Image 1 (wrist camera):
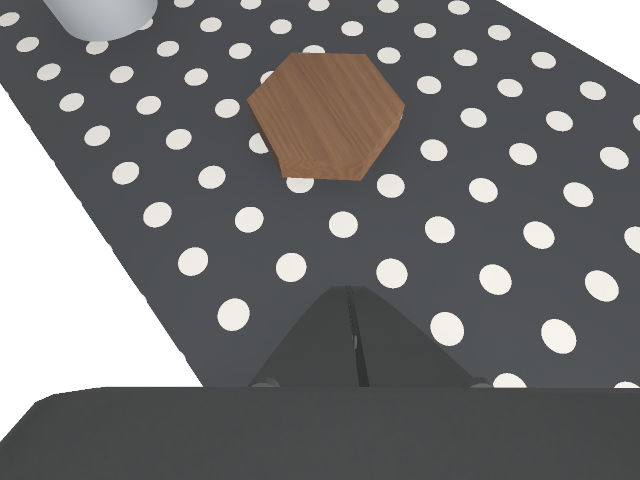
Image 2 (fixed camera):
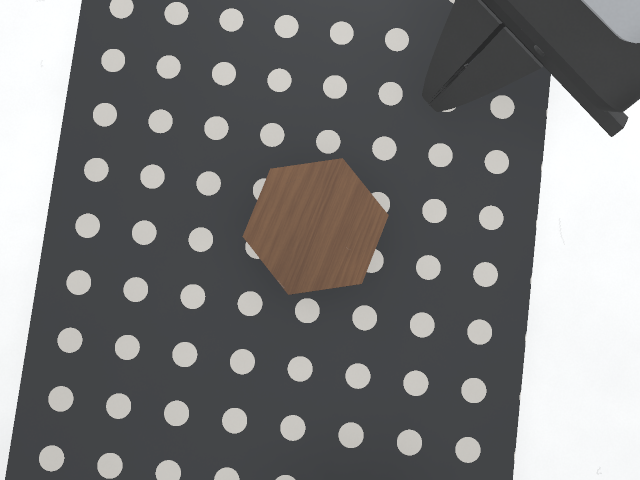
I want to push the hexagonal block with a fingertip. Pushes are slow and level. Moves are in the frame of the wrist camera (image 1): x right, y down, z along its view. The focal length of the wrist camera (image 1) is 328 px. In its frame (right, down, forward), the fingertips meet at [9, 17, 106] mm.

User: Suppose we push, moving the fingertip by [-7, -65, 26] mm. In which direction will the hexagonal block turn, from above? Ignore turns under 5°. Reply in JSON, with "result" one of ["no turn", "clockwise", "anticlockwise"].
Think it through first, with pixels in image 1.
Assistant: The push goes from [347, 291] to [325, 119].
In image 1, it goes mostly up.
The center of mass is at [325, 114].
The push's line passes through the center of mass.
Pushing up, through the center of mass, slides it with almost no turn.
Answer: {"result": "no turn"}
